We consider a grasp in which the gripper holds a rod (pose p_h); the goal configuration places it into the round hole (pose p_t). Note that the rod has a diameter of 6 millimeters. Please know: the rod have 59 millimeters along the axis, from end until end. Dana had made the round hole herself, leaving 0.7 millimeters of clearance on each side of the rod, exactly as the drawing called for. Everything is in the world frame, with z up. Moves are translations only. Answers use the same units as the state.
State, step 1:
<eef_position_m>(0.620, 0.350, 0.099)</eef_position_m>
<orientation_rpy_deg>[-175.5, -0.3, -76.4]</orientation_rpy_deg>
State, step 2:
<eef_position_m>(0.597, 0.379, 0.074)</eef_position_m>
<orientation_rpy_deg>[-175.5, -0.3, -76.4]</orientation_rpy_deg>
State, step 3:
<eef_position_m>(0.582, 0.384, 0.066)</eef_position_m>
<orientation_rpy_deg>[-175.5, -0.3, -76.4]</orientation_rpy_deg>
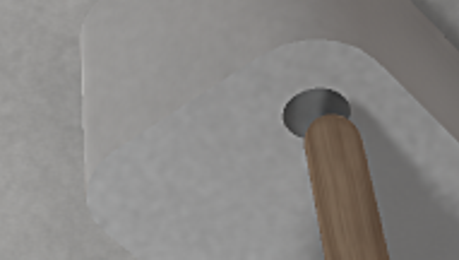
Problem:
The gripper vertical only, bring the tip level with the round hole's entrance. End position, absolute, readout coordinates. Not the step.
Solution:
(0.582, 0.384, 0.064)

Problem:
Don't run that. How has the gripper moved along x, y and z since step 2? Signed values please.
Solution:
(-0.015, 0.005, -0.008)

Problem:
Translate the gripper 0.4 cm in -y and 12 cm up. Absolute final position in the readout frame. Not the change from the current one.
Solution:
(0.582, 0.380, 0.186)
